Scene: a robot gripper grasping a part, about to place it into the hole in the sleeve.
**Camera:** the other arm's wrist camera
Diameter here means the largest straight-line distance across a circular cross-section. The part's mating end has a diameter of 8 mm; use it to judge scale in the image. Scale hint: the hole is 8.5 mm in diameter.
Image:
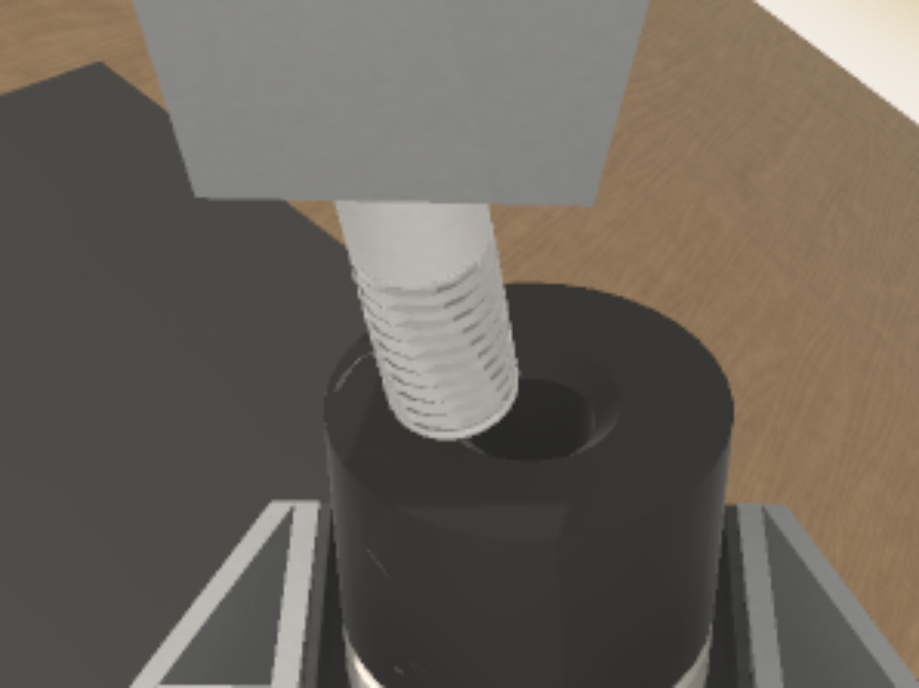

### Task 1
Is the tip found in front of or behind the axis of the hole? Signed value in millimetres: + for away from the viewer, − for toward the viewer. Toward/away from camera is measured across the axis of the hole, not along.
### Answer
-4.3

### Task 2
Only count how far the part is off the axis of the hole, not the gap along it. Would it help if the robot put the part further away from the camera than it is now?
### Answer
Yes

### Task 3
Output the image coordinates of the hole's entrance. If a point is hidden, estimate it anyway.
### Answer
x=528, y=400

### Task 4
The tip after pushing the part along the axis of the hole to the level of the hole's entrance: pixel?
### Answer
x=455, y=444

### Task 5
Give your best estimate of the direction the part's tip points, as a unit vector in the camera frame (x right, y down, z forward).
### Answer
[0.10, 0.57, 0.82]

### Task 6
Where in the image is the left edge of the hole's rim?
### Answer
x=461, y=400

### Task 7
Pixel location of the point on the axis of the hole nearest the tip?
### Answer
x=529, y=345

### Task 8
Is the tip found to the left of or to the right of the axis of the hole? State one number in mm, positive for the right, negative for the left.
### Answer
-4.5

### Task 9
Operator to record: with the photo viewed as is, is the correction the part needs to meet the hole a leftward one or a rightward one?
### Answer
Rightward

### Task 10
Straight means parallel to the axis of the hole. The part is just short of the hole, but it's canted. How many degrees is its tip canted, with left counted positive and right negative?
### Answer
-6°

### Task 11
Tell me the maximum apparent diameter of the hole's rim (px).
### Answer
134

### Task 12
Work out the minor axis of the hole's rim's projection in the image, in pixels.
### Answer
84

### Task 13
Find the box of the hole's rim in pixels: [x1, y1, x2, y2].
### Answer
[461, 359, 596, 443]

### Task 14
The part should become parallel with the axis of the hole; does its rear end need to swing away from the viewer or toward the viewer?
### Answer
Away

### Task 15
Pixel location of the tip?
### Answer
x=453, y=389

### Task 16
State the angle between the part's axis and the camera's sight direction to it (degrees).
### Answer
39
